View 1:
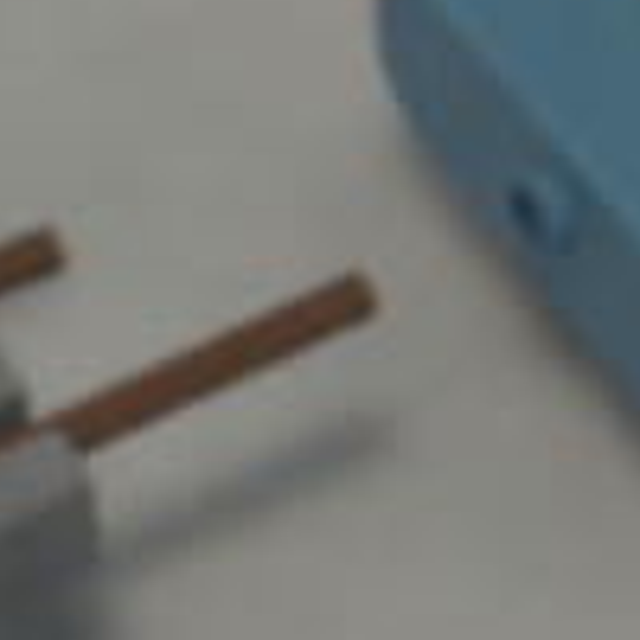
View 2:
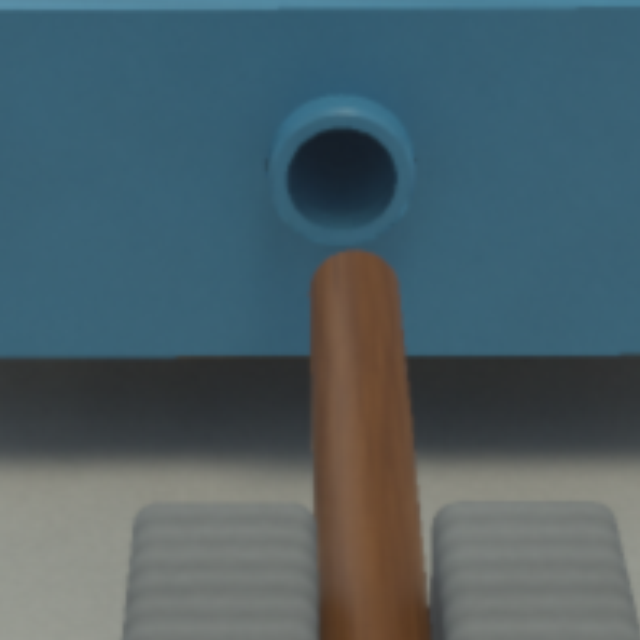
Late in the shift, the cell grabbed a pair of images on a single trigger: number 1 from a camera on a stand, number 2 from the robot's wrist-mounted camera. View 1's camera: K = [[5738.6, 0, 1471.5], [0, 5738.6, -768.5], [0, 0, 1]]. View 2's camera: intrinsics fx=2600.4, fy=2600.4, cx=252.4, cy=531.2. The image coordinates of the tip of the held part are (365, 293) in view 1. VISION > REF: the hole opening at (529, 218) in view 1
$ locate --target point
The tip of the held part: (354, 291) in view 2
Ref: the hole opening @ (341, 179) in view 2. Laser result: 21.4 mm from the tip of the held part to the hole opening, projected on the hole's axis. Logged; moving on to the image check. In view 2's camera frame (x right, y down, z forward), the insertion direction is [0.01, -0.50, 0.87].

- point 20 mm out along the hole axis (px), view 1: (374, 292)
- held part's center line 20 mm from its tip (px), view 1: (204, 369)
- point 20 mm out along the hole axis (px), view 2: (347, 296)
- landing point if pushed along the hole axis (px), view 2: (347, 167)
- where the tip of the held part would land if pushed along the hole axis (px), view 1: (531, 214)
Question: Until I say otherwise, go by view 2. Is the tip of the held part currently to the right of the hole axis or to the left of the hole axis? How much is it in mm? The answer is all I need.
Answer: 0.5 mm right
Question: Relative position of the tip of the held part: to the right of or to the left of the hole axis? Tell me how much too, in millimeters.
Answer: 0.5 mm right
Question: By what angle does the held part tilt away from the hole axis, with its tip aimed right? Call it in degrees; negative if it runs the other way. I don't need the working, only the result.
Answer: 0
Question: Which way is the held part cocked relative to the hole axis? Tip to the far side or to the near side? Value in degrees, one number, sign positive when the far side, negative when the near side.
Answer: 0
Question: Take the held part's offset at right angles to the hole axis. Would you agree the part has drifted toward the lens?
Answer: Yes
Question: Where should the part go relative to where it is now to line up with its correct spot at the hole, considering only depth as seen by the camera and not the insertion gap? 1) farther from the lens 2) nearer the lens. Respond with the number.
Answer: 1
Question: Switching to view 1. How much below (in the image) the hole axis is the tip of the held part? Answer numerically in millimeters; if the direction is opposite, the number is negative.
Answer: -0.3
